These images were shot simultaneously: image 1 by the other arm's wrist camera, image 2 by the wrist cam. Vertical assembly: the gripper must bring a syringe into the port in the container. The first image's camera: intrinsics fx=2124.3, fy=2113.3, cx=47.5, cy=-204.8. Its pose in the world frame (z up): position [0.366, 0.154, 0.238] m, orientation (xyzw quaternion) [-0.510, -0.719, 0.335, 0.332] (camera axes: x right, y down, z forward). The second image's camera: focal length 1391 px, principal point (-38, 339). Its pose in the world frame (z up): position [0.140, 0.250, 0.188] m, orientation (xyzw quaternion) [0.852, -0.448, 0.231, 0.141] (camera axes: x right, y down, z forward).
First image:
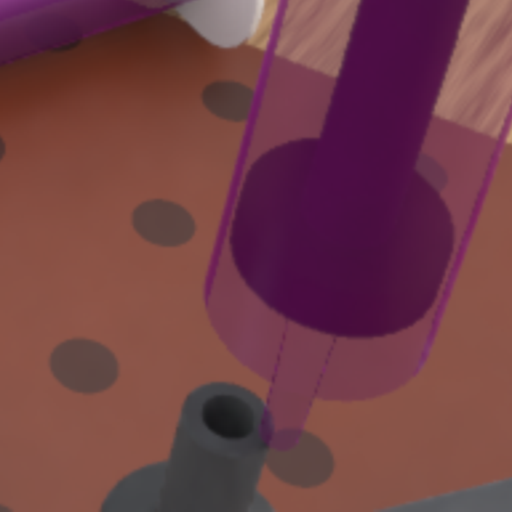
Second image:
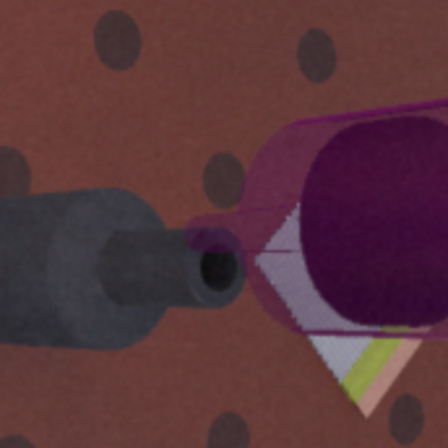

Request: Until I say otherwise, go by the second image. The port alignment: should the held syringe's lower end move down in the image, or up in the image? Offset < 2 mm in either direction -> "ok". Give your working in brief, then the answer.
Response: Tip at (197, 233), port at (218, 267)
Gap along the axis ≈ 0.7 mm
Pushed straight in, it lands at (193, 234)
Its miss has a component of 34.0 px up in the image
Scale that way ≈ 8.23 px/mm
Offset = 34.0 / 8.23 = 4.1 mm
Answer: Down
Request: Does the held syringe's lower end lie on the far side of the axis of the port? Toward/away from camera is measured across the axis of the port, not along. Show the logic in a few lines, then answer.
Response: The second image: tip at (197, 233), port at (218, 267)
The first image: tip at (278, 434), port at (228, 416)
Let g be the gap along the axis, d the offset away from the second image's camera, and s the offset downward in the second image
s ≈ -4.1 mm
In the second image it looks -2.5 mm out along the axis: 0.67 g + 0.75 d + 0.01 s = -2.5
In the first image it looks -0.2 mm out along the axis: 0.66 g - 0.47 d + 0.59 s = -0.2
Solving: g = 0.6 mm, d = -3.8 mm
Answer: No
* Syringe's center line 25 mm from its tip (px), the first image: (329, 273)
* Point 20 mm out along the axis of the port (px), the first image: (264, 288)
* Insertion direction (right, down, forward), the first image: [-0.14, 0.82, 0.56]
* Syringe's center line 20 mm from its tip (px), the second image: (319, 227)
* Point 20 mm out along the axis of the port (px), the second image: (341, 265)
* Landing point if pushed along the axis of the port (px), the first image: (277, 438)
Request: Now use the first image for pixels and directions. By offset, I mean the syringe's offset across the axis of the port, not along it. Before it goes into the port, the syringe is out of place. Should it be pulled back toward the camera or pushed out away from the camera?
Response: Pushed out
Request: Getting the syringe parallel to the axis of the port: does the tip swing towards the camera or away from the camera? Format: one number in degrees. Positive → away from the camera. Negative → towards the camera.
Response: 0
